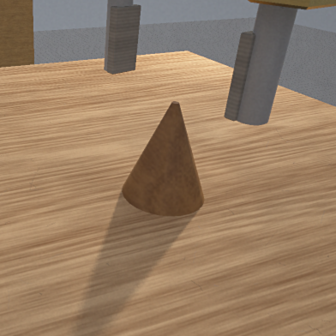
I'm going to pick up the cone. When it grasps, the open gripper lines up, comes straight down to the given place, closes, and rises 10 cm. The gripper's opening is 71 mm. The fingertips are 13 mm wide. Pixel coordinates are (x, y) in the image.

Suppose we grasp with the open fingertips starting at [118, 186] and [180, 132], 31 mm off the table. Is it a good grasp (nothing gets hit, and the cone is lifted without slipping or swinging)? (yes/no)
yes
